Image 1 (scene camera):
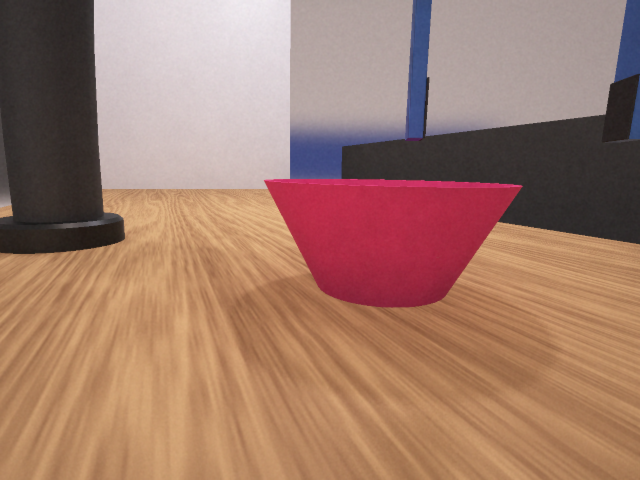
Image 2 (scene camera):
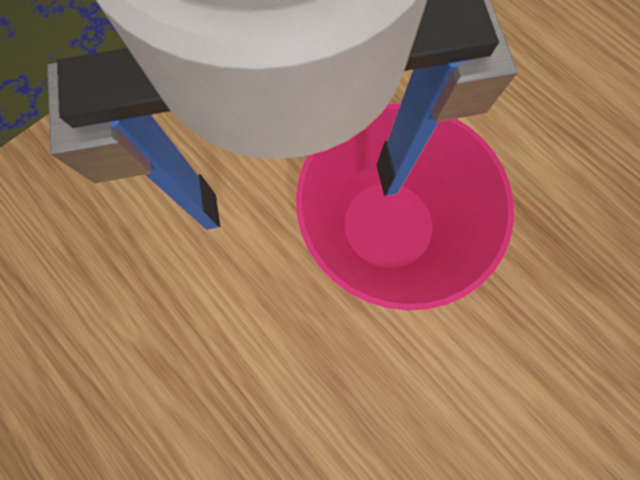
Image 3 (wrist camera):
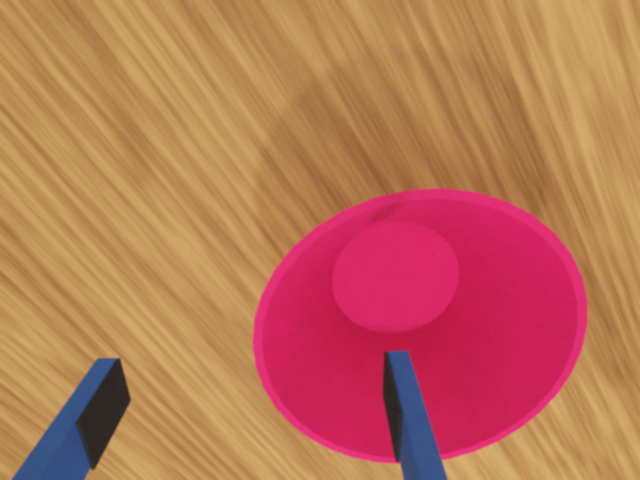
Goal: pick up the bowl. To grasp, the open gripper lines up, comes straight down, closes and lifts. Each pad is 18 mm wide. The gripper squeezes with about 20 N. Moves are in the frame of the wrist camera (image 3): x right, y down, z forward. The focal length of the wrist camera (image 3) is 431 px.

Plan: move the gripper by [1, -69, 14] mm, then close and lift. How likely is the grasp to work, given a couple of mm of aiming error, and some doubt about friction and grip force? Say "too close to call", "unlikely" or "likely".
unlikely
